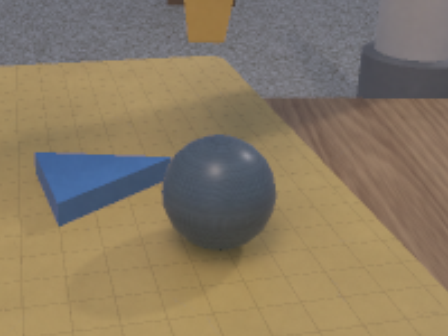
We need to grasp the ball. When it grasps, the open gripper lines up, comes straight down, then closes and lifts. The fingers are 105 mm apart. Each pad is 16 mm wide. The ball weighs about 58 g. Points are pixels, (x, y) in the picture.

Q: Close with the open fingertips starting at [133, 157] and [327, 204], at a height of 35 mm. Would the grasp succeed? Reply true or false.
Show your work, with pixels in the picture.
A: Way in: clear.
The fingers overlap it by 22 mm from their tips.
Width at the pads: 54 mm
Once gripped, the pads press on it about 10° from head-on.
Weight: about 58 g
Center of mass: [218, 192], 2 mm horizontally from the middle of where it's gripped
The pads can hold that.
Answer: true
